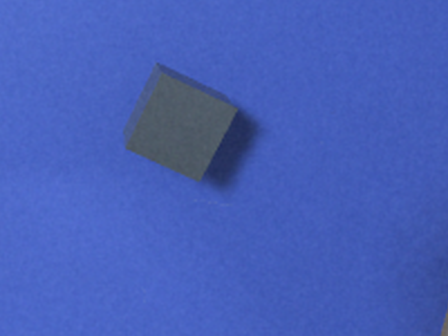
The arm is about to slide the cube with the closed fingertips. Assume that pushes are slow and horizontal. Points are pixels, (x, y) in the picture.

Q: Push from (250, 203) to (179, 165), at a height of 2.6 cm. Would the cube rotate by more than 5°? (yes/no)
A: yes
